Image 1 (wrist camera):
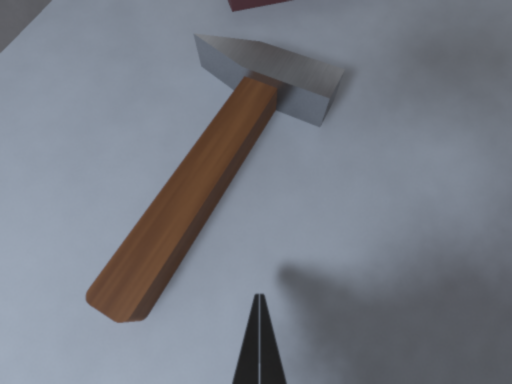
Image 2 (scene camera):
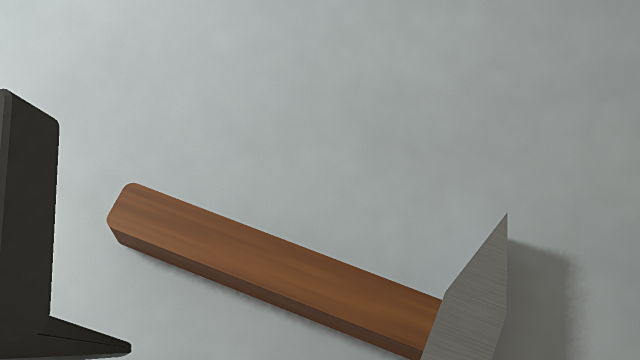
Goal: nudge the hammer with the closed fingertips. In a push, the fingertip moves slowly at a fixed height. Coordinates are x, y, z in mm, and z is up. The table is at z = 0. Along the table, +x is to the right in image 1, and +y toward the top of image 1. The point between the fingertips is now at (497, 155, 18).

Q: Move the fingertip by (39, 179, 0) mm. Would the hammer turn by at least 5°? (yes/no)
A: yes
